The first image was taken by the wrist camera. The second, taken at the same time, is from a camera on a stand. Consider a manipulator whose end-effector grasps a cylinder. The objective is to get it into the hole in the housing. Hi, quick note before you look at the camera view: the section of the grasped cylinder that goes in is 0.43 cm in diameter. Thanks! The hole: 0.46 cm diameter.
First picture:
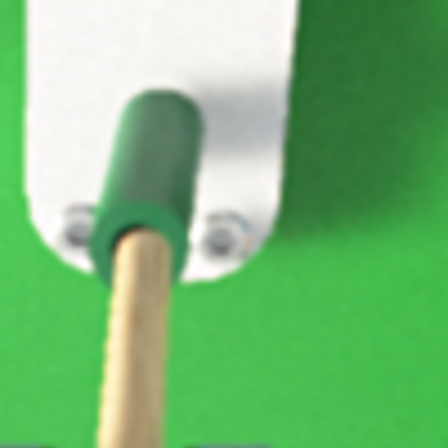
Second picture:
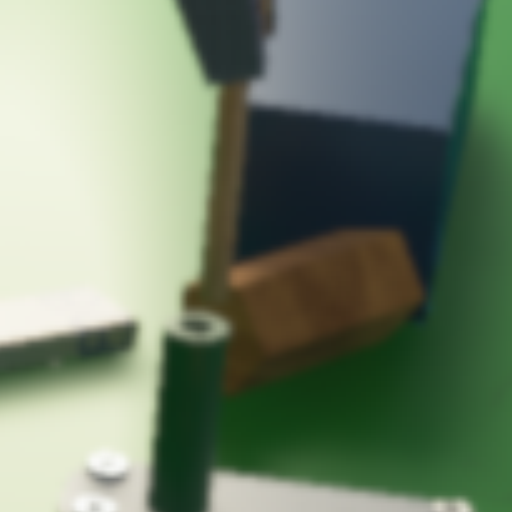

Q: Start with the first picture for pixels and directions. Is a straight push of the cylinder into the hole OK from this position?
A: Not yet. Swing the cylinder's back end 2° left, pivoting on its leading end. Shift the cylinder 0.6 mm left and 2.0 mm away from the camera. Then guide it straight in.
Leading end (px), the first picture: (145, 254)
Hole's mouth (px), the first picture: (139, 250)
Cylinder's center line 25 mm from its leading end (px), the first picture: (134, 409)
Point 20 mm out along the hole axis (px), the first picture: (119, 363)
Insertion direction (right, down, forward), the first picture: [0.12, -0.58, 0.81]
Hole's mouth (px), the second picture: (196, 325)
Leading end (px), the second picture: (212, 297)
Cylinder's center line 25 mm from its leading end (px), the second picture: (229, 128)
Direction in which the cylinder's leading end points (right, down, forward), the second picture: [-0.08, 0.92, 0.38]
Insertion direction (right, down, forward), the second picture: [-0.08, 0.94, 0.34]
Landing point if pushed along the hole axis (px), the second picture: (209, 329)
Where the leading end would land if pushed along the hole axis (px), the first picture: (149, 230)
